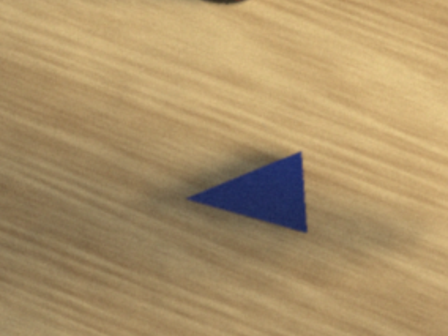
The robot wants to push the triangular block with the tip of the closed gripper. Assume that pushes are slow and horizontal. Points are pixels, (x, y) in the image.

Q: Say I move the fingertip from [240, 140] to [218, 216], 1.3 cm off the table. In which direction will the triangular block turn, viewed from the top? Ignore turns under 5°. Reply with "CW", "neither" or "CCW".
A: CCW
